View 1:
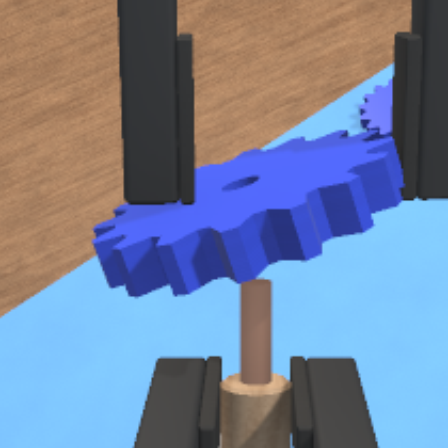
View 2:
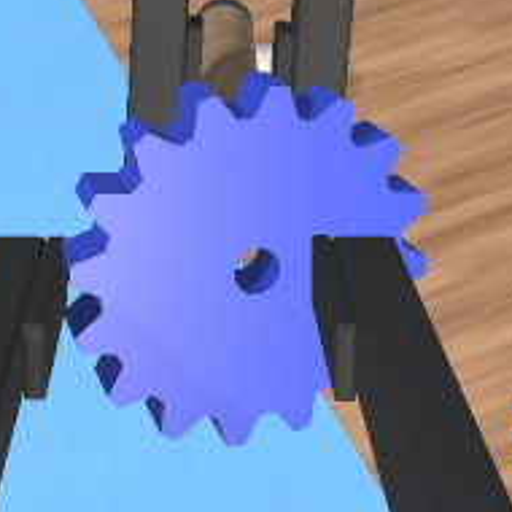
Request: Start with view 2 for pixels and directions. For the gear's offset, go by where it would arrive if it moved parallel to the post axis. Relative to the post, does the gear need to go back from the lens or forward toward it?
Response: Forward toward the lens, 2.2 mm.

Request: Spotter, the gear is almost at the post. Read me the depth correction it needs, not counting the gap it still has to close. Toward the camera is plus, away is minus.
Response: +2.2 mm

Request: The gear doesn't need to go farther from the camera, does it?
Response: No, it doesn't.

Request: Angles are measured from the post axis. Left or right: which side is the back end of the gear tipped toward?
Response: Right

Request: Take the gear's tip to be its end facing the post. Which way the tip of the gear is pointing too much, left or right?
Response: It points too much to the left.

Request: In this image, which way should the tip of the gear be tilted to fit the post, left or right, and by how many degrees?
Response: Right, 19 degrees

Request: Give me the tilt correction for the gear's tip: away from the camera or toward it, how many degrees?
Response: Toward the camera, 6°
